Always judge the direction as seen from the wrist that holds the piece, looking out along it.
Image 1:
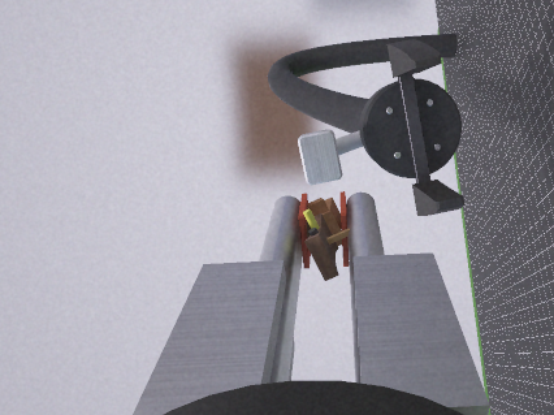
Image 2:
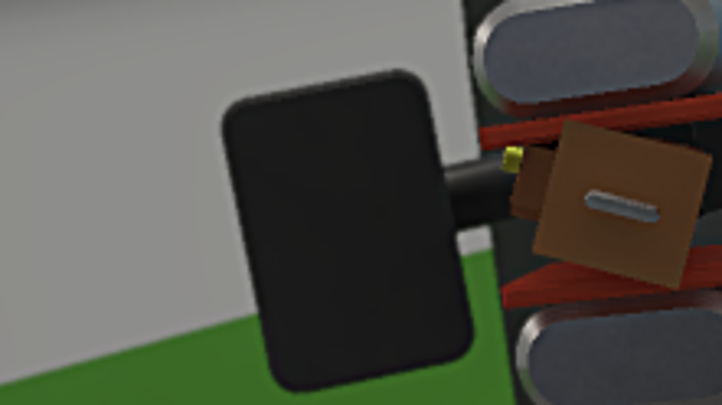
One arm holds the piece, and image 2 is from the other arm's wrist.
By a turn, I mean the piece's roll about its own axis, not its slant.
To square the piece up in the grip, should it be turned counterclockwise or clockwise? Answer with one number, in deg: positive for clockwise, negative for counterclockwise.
22

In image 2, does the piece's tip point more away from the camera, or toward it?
toward
